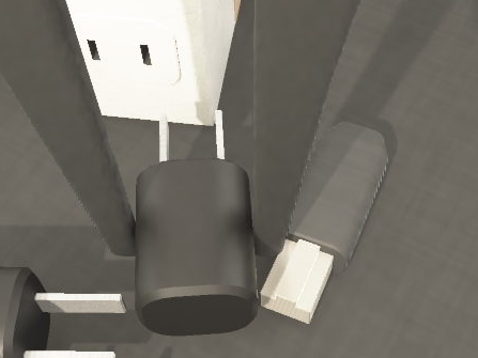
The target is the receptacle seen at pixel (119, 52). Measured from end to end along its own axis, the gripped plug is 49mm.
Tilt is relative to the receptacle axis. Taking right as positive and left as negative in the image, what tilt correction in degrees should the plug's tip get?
12°
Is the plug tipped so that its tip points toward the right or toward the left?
Its tip points toward the left.
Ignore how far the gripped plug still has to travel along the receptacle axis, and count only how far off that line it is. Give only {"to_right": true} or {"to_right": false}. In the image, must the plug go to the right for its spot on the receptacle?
{"to_right": false}
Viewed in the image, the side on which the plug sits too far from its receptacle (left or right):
Right
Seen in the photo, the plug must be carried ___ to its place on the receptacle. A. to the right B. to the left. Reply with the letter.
B
